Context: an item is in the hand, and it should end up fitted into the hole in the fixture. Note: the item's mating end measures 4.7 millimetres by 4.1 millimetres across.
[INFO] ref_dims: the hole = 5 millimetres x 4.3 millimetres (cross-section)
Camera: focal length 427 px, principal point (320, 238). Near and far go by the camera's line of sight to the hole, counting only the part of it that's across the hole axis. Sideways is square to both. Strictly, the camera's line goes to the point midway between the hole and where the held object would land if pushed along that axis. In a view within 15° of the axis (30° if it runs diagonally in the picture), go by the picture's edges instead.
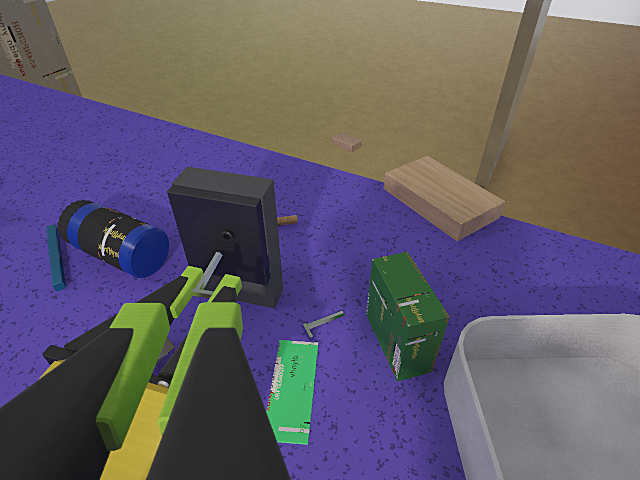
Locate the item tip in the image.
(218, 254)

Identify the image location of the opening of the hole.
(226, 237)

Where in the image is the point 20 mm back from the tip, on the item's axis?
(205, 278)

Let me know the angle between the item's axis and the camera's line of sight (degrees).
50

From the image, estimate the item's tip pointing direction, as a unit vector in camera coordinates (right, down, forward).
[0.21, -0.65, 0.73]

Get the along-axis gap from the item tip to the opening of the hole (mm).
22

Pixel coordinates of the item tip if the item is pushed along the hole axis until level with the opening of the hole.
(233, 231)

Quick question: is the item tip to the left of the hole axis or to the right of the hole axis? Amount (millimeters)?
2 mm right

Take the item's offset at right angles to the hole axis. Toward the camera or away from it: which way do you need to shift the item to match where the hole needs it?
Away

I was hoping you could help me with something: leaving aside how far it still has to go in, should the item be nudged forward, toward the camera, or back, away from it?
back

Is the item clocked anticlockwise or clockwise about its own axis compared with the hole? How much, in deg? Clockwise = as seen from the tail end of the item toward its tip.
Can't tell exactly from this view: probably between 7° clockwise and 42° anticlockwise. A closer look or another angle would help.

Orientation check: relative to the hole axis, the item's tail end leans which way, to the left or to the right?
right

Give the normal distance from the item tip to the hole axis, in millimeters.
8
